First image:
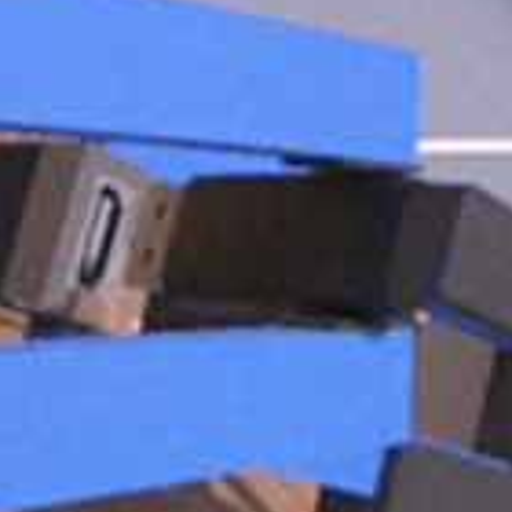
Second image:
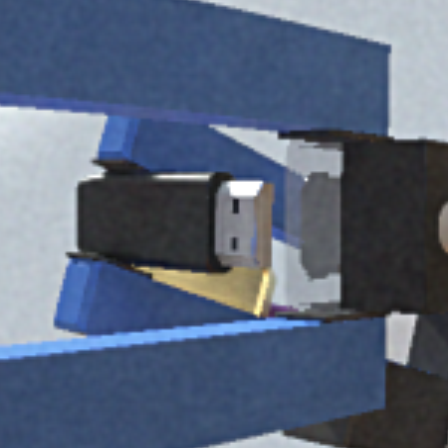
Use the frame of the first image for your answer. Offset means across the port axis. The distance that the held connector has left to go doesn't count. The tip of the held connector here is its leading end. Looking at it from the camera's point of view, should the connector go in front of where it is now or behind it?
behind
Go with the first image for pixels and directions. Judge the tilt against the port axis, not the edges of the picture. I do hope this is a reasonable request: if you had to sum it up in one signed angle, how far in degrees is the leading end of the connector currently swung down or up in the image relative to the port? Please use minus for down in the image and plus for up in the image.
-3°
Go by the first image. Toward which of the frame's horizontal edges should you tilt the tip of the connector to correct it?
Toward the top edge
